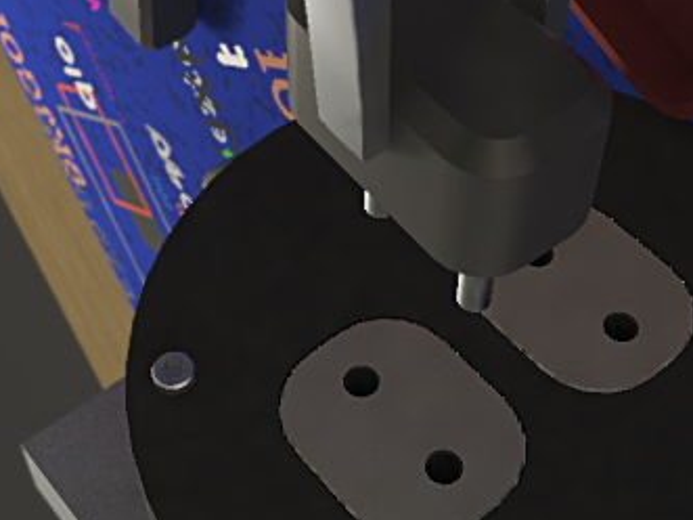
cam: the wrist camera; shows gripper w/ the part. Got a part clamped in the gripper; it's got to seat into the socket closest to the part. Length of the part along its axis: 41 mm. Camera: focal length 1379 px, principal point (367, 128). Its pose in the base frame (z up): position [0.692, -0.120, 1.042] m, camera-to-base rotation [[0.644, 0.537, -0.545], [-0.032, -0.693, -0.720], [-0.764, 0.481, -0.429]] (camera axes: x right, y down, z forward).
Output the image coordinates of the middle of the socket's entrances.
(401, 423)
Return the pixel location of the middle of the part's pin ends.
(426, 252)
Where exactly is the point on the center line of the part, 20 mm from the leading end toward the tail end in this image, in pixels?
(434, 151)
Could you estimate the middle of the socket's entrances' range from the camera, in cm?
21.3 cm
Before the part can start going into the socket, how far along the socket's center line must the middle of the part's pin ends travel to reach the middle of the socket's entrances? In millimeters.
39 mm
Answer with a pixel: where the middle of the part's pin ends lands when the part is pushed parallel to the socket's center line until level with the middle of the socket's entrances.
(417, 407)
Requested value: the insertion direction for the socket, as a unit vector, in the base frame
[-0.05, -1.00, 0.00]
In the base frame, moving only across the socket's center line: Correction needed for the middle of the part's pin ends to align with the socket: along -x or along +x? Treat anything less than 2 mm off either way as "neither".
neither
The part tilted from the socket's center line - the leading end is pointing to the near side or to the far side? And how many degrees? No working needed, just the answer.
1 degree to the near side
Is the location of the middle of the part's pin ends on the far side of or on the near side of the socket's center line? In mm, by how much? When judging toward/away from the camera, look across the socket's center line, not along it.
3 mm to the far side
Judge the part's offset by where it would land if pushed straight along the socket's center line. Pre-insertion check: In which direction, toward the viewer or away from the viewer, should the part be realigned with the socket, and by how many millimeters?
Toward the viewer, 3 mm
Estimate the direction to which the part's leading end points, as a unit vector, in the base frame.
[-0.05, -1.00, 0.02]
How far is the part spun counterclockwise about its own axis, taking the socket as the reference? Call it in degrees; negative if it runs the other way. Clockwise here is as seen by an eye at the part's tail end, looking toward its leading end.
-2
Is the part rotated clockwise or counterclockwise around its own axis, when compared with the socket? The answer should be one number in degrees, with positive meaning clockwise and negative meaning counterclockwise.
+2
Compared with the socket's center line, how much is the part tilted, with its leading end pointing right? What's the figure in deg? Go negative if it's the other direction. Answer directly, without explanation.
-1
